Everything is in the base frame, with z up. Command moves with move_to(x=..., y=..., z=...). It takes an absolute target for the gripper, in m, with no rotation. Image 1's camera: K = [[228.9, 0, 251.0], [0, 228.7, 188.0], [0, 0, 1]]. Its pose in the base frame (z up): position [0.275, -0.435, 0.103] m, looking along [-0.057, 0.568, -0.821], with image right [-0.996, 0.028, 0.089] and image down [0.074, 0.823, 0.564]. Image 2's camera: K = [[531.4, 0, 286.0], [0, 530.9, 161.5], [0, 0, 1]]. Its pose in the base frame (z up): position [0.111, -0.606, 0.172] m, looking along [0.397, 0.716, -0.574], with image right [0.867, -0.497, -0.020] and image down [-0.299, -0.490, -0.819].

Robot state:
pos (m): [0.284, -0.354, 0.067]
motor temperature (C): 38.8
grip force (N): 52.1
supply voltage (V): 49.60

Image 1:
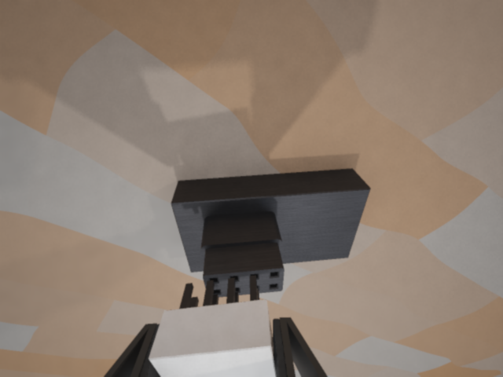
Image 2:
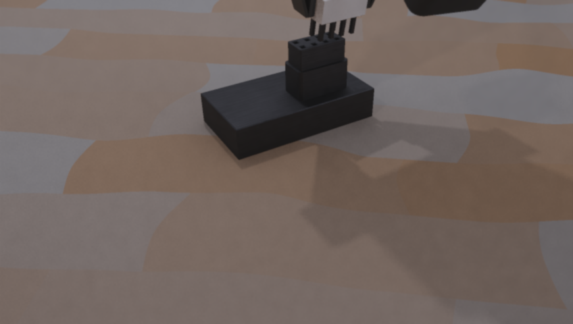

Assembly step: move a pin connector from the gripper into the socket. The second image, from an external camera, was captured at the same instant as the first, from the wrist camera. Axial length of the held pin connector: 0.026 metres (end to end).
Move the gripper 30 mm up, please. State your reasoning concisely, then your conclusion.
Now at [0.284, -0.354, 0.067]
Move by [0.000, 0.000, 0.030]
x: 0.284 + 0.000 = 0.284
y: -0.354 + 0.000 = -0.354
z: 0.067 + 0.030 = 0.097
Answer: move_to(x=0.284, y=-0.354, z=0.097)
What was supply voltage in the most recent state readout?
49.60 V
